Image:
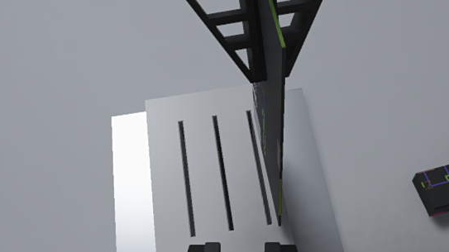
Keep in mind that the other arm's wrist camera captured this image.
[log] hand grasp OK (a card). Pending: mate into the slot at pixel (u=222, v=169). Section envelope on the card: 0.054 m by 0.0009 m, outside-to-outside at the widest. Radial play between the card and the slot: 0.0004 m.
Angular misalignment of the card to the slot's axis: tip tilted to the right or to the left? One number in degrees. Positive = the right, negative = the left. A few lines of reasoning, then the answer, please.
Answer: Tip at (266, 167)
50 mm back along its center line: (264, 76)
If it were straight, that would be at (263, 82)
The difference has a component of 1.3 px to the right
At about 3.23 px/mm, that's 1.3 / 3.23 = 0.4 mm
Its upper end leans asin(0.4 / 50) = 0° that way
Answer: 0

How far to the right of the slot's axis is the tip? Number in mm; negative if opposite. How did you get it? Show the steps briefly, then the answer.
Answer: Tip at (266, 167), slot at (222, 169)
Gap along the axis ≈ 1.2 mm
Pushed straight in, it lands at (266, 169)
Its miss has a component of 43.8 px to the right
Scale that way ≈ 2.47 px/mm
Offset = 43.8 / 2.47 = 17.7 mm
Answer: 17.7

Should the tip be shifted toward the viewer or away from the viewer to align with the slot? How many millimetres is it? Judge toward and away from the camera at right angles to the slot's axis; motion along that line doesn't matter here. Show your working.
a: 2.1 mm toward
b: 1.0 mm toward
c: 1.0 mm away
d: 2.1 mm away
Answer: Tip at (266, 167), slot at (222, 169)
Gap along the axis ≈ 1.2 mm
Pushed straight in, it lands at (266, 169)
Its miss has a component of 4.4 px toward the viewer
Scale that way ≈ 2.11 px/mm
Offset = 4.4 / 2.11 = 2.1 mm
Answer: d

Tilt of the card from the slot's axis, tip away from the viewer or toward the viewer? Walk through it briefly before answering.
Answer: If it were straight, the card would be seen about 32° from end-on
It's seen about 34° from end-on
Its upper end leans 34 - 32 = 2° away from the viewer, so its tip points toward the viewer
Answer: Toward

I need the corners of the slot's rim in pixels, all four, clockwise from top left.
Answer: (212, 117), (216, 117), (233, 228), (229, 229)

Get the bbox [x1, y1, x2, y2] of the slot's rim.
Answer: [212, 117, 233, 229]

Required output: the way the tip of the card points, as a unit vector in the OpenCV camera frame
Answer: [0.06, 0.47, 0.88]

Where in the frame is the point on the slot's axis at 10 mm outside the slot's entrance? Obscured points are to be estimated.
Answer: (220, 156)

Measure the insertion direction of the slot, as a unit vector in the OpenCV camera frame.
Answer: [0.06, 0.43, 0.90]
